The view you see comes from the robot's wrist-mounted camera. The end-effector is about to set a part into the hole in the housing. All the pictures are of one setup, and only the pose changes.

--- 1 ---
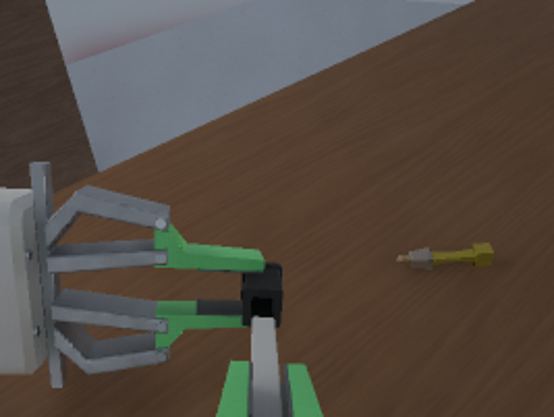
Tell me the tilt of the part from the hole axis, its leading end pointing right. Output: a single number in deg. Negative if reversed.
0
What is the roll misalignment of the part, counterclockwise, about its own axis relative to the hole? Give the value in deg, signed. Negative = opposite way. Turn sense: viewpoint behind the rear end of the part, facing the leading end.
0
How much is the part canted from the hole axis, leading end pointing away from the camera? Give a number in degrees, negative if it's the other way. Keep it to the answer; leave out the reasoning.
0
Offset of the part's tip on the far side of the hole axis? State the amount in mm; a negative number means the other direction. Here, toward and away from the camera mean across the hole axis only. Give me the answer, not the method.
0.0
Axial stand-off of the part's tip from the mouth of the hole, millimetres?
Hard to tell at this size: about 13 to 37 mm. A closer look would help.

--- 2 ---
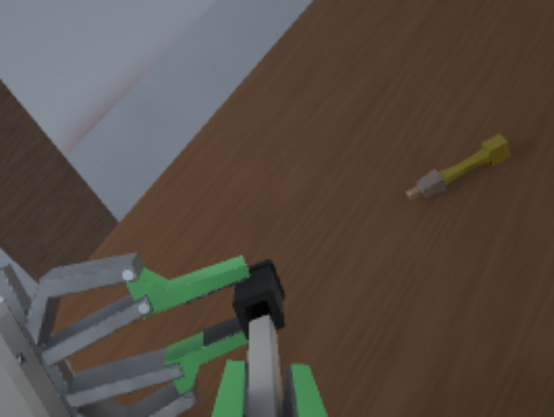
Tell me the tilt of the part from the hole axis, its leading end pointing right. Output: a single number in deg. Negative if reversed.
0
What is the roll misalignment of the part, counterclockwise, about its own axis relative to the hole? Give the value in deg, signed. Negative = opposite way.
1
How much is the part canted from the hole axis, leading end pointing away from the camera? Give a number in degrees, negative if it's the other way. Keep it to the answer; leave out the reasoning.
0
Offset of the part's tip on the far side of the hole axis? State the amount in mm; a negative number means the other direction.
3.5
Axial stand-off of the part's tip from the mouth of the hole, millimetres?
Hard to tell at this size: about 0 to 16 mm. A closer look would help.

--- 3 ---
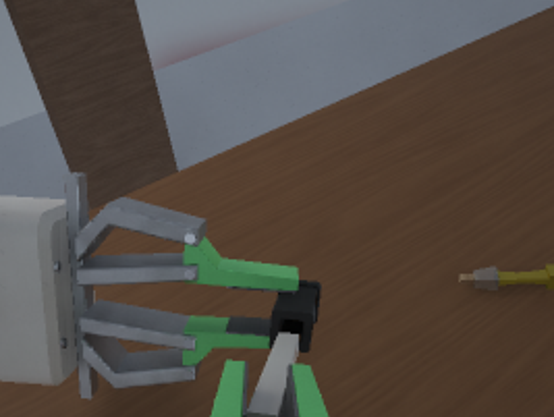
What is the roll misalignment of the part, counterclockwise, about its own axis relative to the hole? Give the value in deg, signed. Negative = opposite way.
0
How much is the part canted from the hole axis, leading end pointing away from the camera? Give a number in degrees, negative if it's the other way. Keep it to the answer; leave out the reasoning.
5
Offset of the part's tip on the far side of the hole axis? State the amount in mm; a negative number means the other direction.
2.0
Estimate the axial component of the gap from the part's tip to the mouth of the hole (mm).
8.6 mm

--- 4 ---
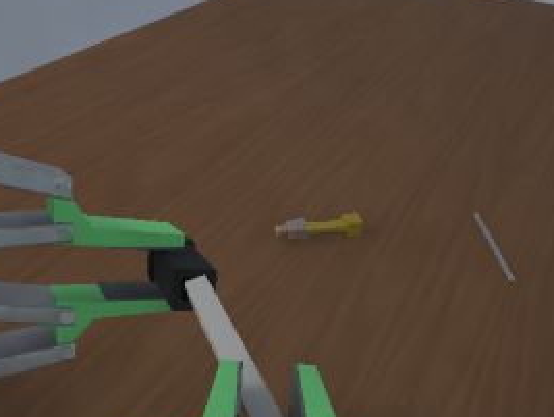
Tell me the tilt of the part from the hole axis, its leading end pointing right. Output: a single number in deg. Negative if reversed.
-1
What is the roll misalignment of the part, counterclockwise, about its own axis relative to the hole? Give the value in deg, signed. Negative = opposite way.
22
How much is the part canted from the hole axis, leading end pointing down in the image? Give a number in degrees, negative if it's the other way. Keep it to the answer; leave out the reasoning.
-12
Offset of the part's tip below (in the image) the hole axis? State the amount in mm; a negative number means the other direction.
-2.7
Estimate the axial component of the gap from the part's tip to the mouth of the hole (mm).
5.2 mm

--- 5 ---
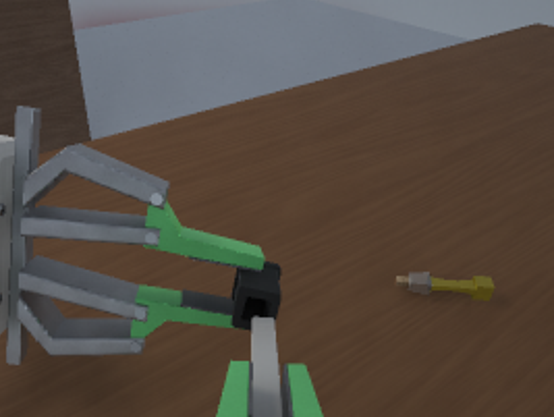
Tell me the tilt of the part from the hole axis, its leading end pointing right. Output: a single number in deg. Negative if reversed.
0
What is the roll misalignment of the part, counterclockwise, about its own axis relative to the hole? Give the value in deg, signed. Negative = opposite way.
9
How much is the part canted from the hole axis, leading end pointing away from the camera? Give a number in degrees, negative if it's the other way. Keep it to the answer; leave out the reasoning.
0
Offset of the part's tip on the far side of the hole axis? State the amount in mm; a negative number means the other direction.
6.4
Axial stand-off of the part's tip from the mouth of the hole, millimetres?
Hard to tell at this size: about 0 to 13 mm. A closer look would help.

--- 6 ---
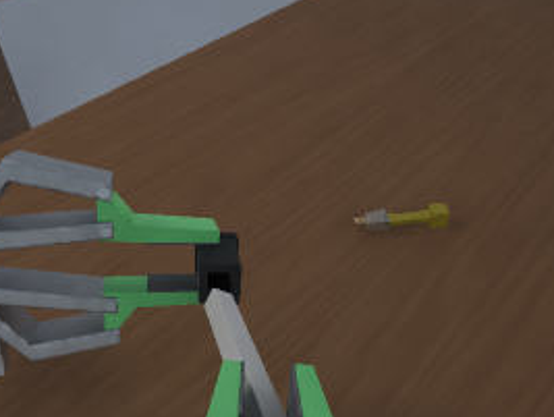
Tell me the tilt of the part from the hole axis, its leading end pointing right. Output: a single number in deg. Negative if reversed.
-8
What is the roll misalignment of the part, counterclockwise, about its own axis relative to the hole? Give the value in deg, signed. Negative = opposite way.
-23
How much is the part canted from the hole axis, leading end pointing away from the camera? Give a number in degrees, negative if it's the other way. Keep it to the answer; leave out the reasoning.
-7
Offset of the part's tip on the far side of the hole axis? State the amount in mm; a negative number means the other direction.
1.0
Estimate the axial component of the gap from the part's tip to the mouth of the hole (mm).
14.7 mm

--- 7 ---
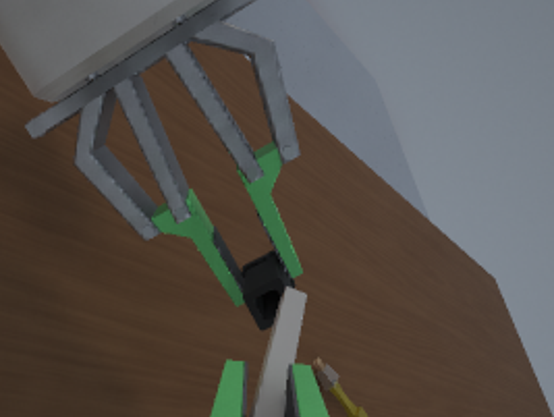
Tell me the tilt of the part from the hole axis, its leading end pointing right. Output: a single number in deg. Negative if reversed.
11
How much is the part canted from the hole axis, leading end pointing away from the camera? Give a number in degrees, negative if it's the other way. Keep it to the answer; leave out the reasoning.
-10
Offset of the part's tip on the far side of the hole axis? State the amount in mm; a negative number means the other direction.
-3.2
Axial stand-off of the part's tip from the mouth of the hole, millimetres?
Hard to tell at this size: about 0 to 19 mm. A closer look would help.

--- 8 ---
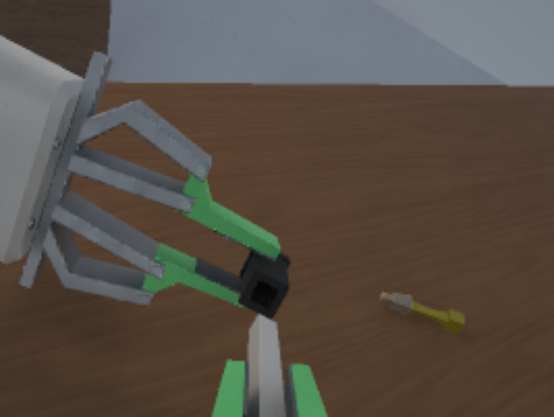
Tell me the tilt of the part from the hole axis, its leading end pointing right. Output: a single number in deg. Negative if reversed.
-1
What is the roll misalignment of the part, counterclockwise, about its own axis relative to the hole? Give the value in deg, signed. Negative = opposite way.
-2
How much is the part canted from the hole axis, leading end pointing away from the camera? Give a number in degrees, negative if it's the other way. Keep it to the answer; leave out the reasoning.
2
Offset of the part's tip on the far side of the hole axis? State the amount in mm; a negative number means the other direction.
4.8
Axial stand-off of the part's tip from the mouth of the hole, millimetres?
Hard to tell at this size: about 14 to 38 mm. A closer look would help.
